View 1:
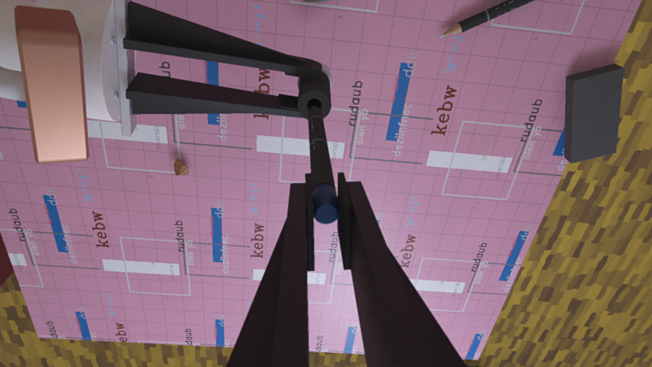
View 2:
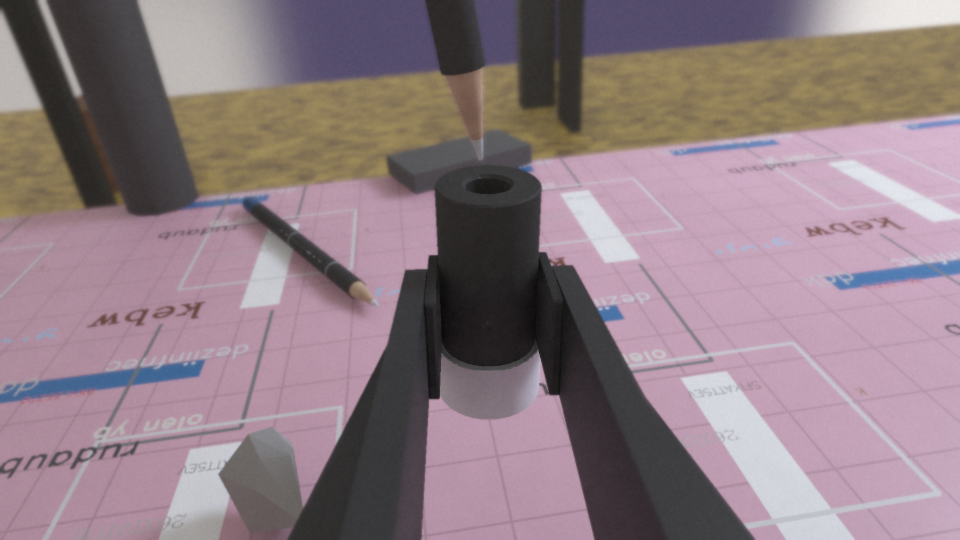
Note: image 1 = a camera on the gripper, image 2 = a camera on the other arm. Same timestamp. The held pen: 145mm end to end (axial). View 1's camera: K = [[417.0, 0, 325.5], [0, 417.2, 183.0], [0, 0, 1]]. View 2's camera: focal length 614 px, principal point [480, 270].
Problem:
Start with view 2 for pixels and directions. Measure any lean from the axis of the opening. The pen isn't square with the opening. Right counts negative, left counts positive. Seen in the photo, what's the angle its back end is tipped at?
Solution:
10°

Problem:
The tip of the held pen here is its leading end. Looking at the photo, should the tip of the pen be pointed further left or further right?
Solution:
It should be pointed further left.

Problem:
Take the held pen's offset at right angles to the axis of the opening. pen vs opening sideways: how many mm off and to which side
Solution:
1 mm, left
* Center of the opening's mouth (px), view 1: [314, 105]
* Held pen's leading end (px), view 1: [314, 106]
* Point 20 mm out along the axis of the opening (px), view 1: [313, 118]
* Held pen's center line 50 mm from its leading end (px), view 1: [316, 129]
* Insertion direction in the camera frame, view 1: [-0.01, -0.55, 0.83]
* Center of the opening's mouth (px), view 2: [488, 183]
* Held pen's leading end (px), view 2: [480, 159]
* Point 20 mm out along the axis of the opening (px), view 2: [487, 84]
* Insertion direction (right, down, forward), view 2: [0.01, 0.86, 0.51]
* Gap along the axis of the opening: 5 mm
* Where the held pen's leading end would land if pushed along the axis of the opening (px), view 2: [481, 184]
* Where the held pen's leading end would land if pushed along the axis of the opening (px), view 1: [314, 103]

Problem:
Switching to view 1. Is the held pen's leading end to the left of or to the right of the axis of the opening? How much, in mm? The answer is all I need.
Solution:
0 mm

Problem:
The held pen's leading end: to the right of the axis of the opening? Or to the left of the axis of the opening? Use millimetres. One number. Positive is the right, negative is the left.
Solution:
0

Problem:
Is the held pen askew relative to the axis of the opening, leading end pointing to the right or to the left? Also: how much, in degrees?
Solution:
Left, 2 degrees

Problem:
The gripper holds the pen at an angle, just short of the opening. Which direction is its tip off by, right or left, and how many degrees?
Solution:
Left, 2 degrees

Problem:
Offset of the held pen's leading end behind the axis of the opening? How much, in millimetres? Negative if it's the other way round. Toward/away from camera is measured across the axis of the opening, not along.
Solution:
-1

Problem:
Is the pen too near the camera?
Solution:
Yes
